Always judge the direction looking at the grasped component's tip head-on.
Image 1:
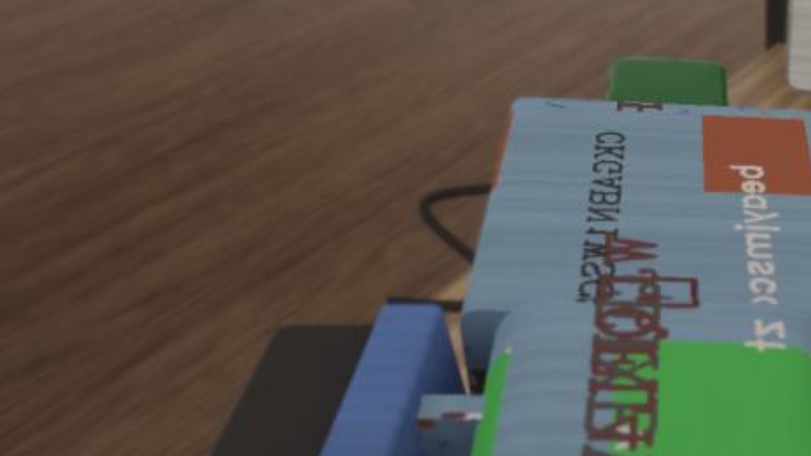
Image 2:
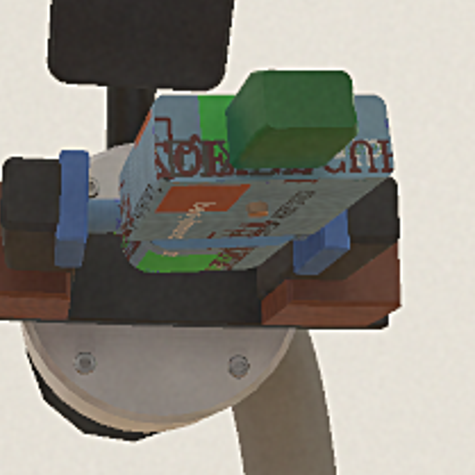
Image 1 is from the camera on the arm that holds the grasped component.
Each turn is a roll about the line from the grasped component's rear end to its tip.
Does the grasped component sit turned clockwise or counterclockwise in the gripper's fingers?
counterclockwise

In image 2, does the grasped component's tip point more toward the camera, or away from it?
toward

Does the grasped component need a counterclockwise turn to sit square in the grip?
no
